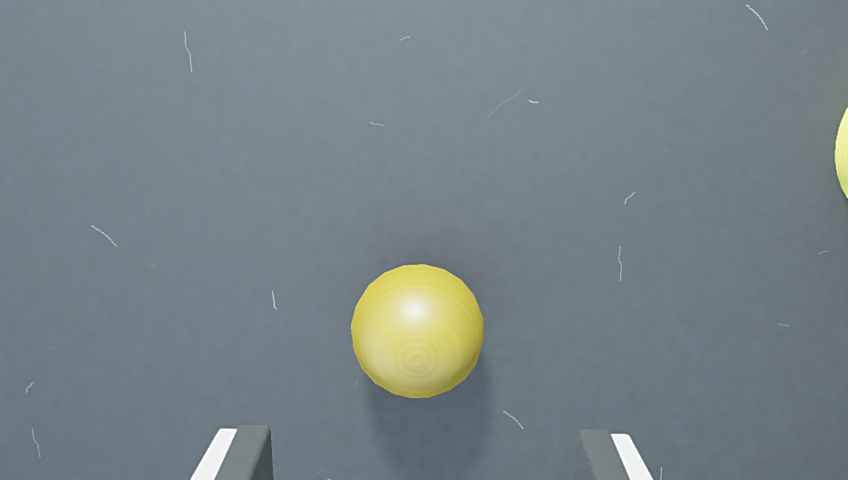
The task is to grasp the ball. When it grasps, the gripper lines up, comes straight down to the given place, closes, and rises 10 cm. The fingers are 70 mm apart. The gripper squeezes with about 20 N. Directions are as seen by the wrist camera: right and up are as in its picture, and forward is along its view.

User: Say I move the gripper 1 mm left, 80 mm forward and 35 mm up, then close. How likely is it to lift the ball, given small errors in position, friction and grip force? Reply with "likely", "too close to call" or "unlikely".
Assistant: too close to call

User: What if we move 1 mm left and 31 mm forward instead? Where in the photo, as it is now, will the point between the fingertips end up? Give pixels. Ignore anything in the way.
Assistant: (418, 432)
